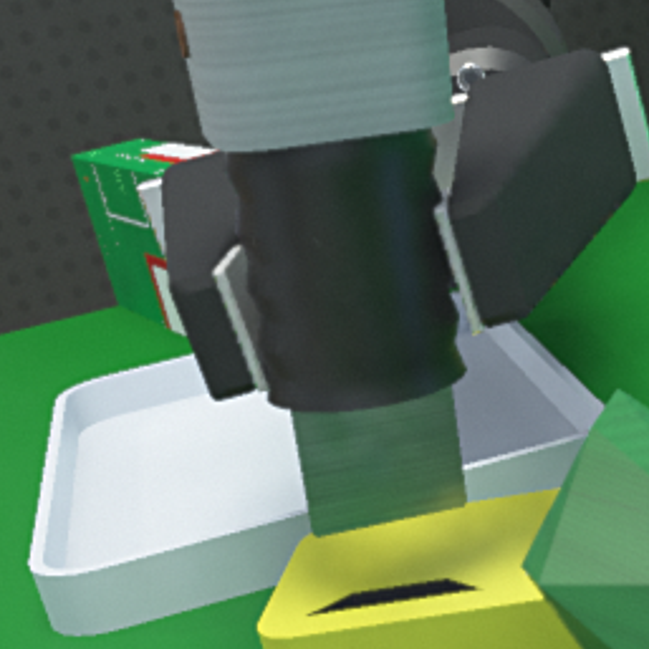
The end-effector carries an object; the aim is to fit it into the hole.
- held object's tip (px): (388, 517)
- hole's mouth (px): (396, 594)
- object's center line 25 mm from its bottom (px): (361, 343)
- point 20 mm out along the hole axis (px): (361, 463)
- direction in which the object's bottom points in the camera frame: [0.08, 0.91, 0.41]
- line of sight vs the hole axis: 66°
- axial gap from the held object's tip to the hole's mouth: 11 mm
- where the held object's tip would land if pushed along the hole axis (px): (407, 587)
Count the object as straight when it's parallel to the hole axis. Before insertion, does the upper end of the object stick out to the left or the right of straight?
right
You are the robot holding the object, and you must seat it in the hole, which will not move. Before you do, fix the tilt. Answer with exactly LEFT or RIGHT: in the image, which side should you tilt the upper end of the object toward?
LEFT
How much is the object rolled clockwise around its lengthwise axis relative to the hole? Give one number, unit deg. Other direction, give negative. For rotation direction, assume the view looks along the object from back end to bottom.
-21
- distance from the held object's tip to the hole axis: 2 mm
